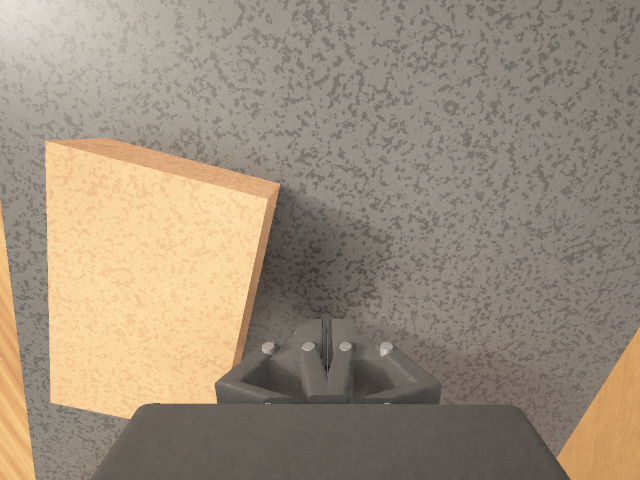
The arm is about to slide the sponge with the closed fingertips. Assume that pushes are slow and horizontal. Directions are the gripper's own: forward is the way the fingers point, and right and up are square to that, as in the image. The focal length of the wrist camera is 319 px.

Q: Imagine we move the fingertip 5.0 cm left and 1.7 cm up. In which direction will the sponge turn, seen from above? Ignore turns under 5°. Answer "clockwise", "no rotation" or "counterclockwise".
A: no rotation
